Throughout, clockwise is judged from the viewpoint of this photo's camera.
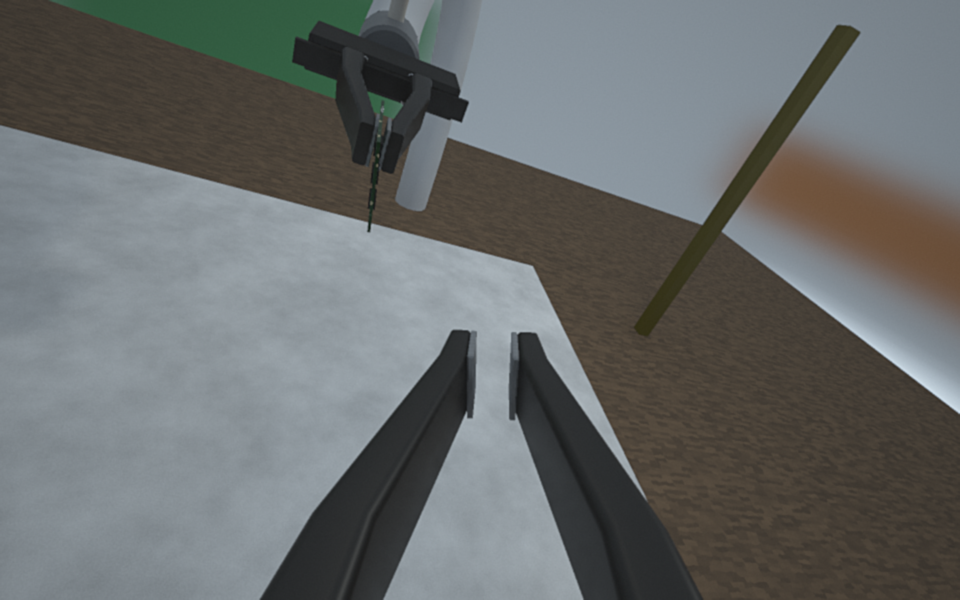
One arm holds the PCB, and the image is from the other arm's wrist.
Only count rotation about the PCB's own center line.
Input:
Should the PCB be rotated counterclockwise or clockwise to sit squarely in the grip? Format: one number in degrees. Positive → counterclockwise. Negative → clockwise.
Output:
-8
